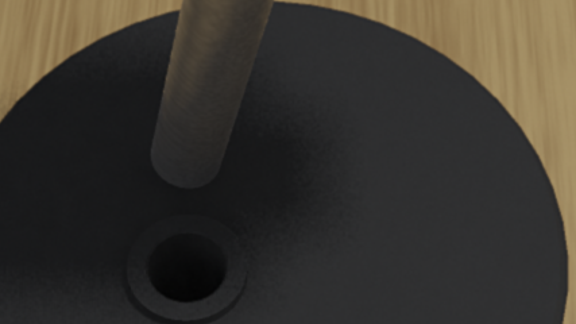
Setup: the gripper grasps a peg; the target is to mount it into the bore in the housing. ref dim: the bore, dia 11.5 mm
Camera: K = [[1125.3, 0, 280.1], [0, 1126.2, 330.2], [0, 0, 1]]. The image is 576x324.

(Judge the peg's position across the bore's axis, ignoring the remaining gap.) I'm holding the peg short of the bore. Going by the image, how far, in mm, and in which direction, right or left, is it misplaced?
1.7 mm, right
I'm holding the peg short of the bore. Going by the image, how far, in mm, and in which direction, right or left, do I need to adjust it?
1.7 mm, left
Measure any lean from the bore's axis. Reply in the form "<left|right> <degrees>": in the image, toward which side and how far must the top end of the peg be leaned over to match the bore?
left 11.0
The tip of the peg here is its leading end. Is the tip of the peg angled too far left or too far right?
Too far left
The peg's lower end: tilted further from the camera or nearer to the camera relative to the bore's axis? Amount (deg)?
further, 4.1°
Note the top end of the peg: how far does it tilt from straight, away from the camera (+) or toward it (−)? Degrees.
-4.1°
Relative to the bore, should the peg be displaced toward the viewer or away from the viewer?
Toward the viewer
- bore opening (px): [187, 266]
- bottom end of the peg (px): [186, 157]
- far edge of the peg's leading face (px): [182, 127]
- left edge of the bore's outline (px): [147, 270]
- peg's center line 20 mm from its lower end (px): [206, 79]
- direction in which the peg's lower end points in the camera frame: [-0.21, 0.38, 0.90]
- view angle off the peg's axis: 32.1°
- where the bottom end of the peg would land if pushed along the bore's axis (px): [187, 167]
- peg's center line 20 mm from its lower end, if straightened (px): [176, 71]
